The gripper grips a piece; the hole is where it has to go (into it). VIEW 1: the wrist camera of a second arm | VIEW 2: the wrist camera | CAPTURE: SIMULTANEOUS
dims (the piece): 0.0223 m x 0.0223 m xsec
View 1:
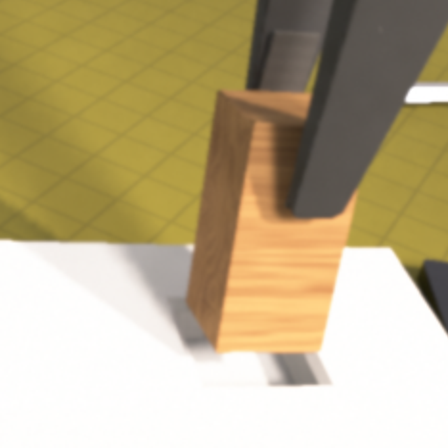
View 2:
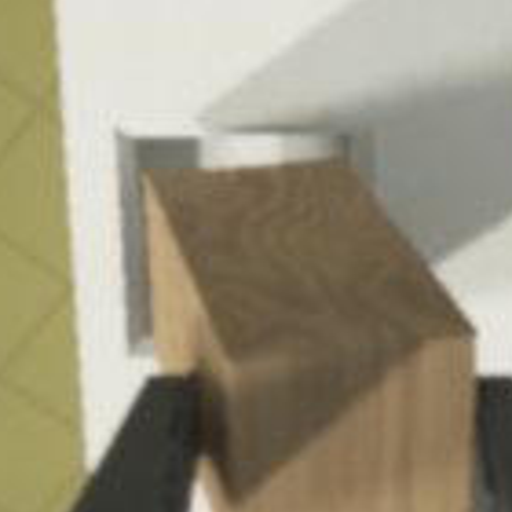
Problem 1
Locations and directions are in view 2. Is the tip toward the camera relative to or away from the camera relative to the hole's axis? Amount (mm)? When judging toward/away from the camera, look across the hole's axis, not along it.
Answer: 0.0 mm

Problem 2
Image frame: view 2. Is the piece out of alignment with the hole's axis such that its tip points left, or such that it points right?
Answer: left

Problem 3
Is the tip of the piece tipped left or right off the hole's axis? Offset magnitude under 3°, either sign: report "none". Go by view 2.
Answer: left

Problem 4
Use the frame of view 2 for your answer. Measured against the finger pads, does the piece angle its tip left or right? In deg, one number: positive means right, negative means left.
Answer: -15

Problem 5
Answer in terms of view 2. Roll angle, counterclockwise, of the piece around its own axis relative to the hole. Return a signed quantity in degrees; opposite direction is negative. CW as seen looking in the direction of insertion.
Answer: 1
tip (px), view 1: (251, 327)
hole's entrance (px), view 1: (247, 340)
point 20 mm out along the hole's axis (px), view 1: (270, 262)
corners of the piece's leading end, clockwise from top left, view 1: (187, 304), (281, 304), (318, 352), (217, 353)
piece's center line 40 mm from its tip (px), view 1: (285, 140)
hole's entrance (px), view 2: (246, 244)
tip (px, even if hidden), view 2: (247, 256)
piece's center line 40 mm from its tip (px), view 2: (336, 423)
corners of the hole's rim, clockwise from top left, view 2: (132, 142), (357, 139), (353, 340), (142, 343)
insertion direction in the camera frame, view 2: [-0.06, -0.45, 0.89]
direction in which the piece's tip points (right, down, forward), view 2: [-0.25, -0.43, 0.87]
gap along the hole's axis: 3.4 mm
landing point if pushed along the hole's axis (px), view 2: (246, 244)
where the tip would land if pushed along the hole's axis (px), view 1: (247, 340)

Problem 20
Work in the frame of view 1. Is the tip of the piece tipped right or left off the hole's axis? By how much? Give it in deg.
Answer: right, 5°

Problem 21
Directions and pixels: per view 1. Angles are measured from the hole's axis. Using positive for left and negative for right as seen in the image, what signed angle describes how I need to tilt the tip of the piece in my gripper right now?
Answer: 5°
